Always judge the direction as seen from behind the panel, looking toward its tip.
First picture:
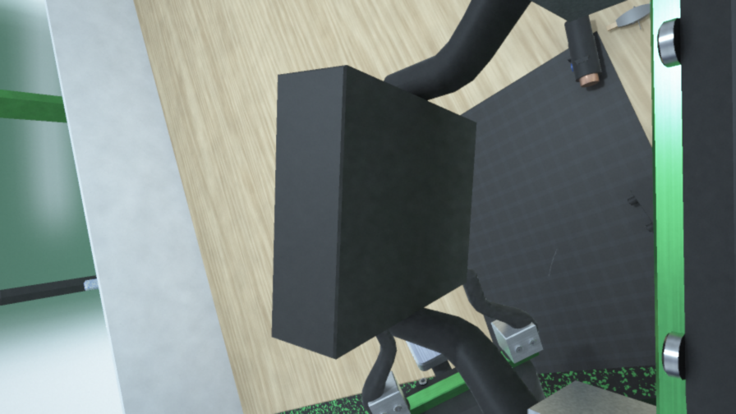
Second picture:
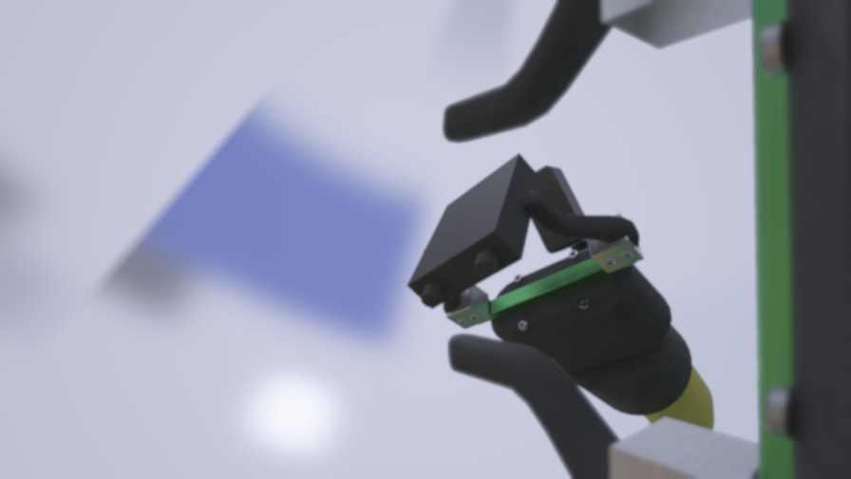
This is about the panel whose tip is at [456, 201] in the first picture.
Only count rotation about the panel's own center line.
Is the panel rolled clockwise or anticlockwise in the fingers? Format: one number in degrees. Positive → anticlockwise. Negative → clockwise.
-5.4

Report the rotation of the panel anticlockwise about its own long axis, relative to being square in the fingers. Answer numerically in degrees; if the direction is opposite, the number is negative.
-5.4
